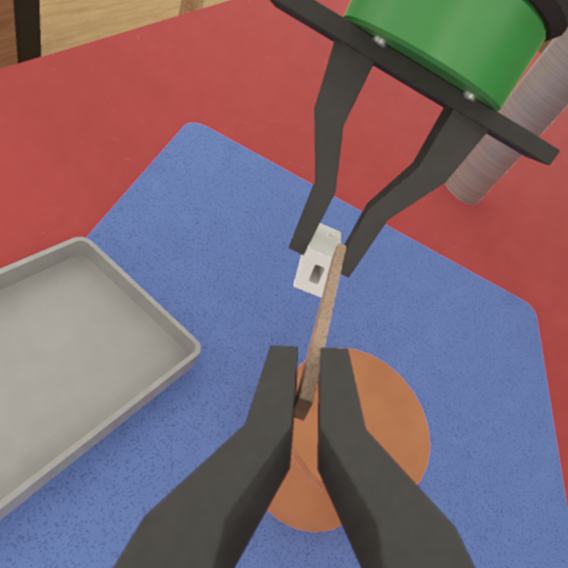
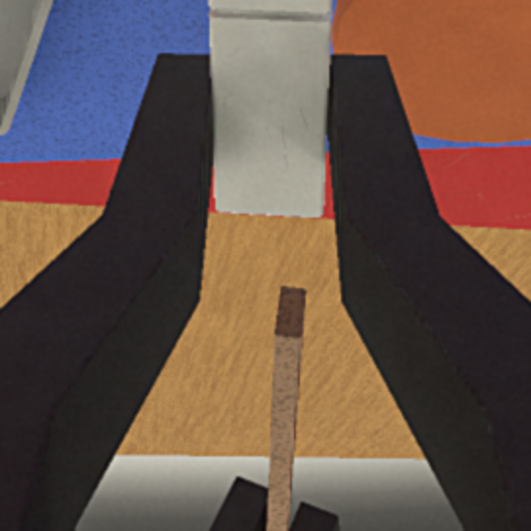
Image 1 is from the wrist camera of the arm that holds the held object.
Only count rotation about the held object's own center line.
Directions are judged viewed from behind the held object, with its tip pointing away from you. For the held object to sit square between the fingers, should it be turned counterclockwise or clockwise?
Counterclockwise
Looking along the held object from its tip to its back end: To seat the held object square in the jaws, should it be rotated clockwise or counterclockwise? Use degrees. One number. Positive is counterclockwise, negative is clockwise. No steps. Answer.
-16
